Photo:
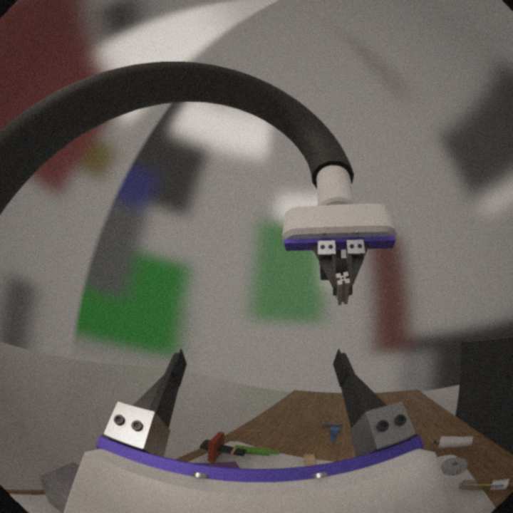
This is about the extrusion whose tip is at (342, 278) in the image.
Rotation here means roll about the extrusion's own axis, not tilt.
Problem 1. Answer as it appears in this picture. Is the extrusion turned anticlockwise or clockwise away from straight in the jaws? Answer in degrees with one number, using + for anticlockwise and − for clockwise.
8.8
